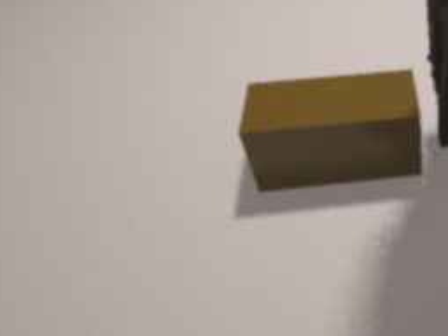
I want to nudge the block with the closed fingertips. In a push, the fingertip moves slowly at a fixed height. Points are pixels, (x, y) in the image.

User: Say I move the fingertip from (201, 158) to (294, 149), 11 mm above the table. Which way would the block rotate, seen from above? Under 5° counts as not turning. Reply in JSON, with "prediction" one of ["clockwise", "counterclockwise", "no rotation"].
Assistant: {"prediction": "no rotation"}
